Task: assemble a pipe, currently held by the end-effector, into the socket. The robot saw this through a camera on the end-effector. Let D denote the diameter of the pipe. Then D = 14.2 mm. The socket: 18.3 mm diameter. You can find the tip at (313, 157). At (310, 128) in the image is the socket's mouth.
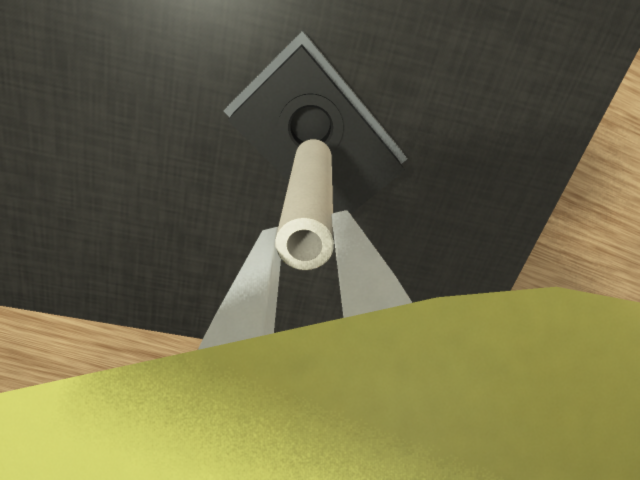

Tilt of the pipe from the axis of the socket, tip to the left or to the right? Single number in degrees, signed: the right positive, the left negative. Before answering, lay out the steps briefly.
Tip at (313, 157)
50 mm back along its center line: (308, 206)
If it were straight, that would be at (315, 207)
The difference has a component of 7.4 px to the left
At about 3.43 px/mm, that's 7.4 / 3.43 = 2.2 mm
Its rear end leans asin(2.2 / 50) = 3° that way, so its tip points to the right
Answer: 3
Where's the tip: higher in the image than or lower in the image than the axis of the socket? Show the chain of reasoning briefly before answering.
Tip at (313, 157), socket at (310, 128)
Gap along the axis ≈ 29.3 mm
Pushed straight in, it lands at (312, 138)
Its miss has a component of 10.0 px toward the bottom of the picture
Scale that way ≈ 2.22 px/mm
Offset = 10.0 / 2.22 = 4.5 mm
Answer: lower
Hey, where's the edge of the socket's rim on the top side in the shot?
(310, 107)
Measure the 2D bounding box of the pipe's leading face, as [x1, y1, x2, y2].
[295, 139, 331, 174]
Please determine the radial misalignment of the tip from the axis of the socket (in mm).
4.6 mm
